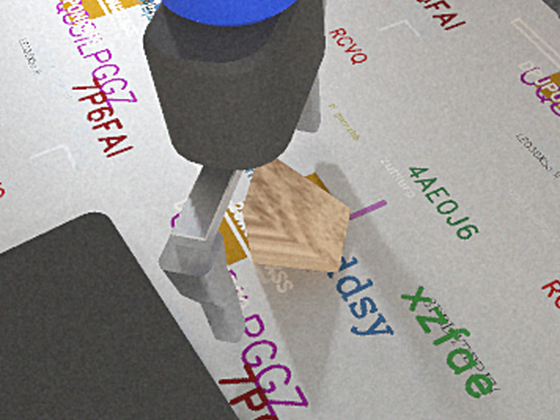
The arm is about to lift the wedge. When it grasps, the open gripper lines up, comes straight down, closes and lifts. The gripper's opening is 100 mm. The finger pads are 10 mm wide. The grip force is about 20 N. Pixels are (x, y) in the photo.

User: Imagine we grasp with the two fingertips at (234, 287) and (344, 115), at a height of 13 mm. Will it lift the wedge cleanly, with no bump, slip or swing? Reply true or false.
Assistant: true
